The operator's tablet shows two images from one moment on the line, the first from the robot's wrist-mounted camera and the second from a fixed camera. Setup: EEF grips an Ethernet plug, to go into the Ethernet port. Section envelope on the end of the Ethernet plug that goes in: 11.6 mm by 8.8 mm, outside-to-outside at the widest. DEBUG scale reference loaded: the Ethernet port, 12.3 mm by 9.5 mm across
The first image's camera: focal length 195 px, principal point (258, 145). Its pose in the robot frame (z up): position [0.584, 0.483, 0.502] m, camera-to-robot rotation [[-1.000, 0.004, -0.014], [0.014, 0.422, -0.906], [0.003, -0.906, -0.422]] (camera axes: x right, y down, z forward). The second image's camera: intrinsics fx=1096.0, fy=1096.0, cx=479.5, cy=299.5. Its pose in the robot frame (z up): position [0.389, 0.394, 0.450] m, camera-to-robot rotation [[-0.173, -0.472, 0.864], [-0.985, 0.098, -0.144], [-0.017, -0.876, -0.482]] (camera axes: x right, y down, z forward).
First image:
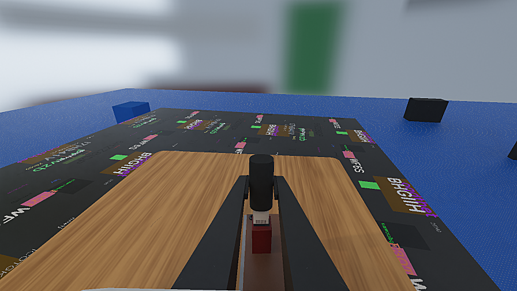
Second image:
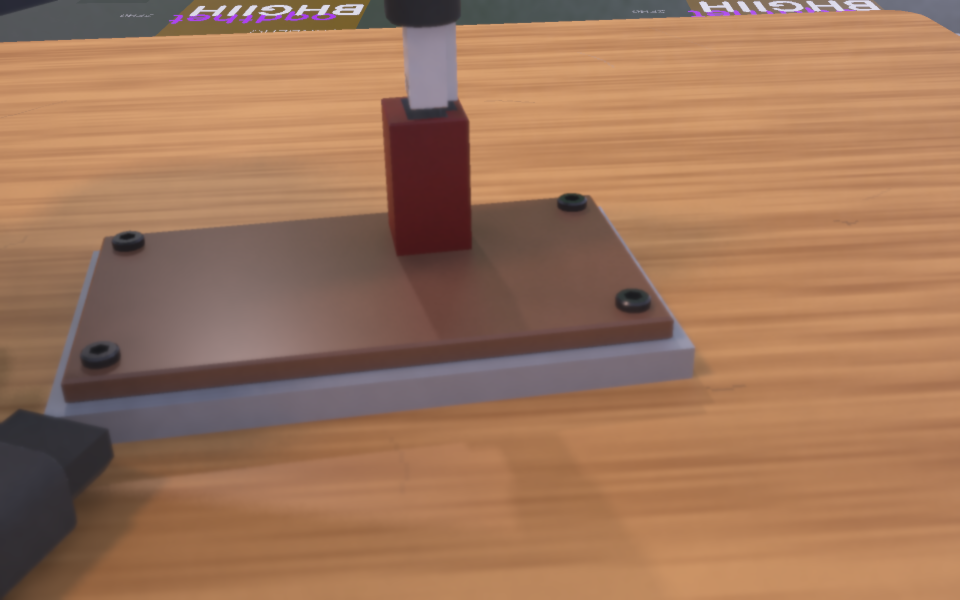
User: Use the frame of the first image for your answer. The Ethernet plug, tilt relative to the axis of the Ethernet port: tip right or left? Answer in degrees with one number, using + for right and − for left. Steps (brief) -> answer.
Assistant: Tip at (260, 220)
50 mm back along its center line: (261, 164)
If it were straight, that would be at (261, 164)
The difference has a component of 0.0 px left
At about 1.5 px/mm, that's 0.0 / 1.5 = 0.0 mm
Its top leans asin(0.0 / 50) = 0° that way
Answer: 0

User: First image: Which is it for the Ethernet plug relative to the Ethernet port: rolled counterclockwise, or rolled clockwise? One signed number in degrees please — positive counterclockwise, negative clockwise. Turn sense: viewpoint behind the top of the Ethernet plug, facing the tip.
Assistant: -2

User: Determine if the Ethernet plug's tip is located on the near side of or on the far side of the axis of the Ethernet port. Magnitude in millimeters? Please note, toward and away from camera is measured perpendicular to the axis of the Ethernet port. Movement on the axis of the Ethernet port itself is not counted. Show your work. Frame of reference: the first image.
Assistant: The first image: tip at (260, 220), Ethernet port at (261, 222)
The second image: tip at (426, 98), Ethernet port at (423, 107)
Let g be the gap along the axis, d the offset away from the first image's camera, and s the offset to the right in the first image
s ≈ -0.6 mm
In the first image it looks 1.4 mm out along the axis: 0.69 g + 0.73 d = 1.4
In the second image it looks 0.5 mm across the axis (right is positive): 1.0 d + 0.08 s = 0.5
Solving: g = 1.4 mm, d = 0.5 mm
Answer: far side, 0.5 mm

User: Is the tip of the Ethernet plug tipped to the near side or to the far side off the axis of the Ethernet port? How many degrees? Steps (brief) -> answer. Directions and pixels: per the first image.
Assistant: If it were straight, the Ethernet plug would be seen about 44° from end-on
It's seen about 44° from end-on
Its top leans 44 - 44 = 0°
Answer: 0°
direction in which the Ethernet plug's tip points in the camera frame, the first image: [0.00, 0.91, 0.42]
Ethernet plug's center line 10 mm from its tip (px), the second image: (423, 44)
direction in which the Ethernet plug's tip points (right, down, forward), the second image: [0.02, 0.88, 0.48]
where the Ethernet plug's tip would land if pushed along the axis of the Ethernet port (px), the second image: (426, 106)
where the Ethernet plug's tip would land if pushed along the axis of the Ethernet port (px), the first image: (260, 222)
